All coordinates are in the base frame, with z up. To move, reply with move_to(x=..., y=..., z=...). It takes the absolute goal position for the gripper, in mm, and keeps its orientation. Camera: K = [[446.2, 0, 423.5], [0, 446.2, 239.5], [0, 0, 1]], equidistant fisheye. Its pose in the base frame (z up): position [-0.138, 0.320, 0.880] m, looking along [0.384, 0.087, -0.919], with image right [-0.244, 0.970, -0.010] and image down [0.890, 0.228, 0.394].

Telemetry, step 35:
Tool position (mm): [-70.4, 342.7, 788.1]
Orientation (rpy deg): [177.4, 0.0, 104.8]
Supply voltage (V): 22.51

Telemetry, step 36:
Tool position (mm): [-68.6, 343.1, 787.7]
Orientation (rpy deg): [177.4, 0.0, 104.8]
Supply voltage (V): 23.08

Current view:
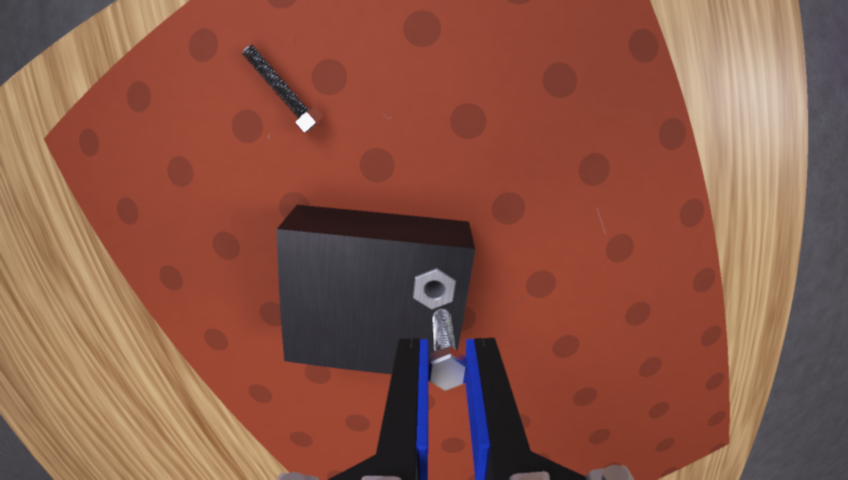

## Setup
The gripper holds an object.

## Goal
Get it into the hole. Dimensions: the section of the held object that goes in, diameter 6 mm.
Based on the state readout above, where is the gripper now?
[-68.6, 343.1, 787.7]
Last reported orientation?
[177.4, 0.0, 104.8]
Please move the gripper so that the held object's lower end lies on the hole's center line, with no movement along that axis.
move_to(x=-69.7, y=340.3, z=787.7)
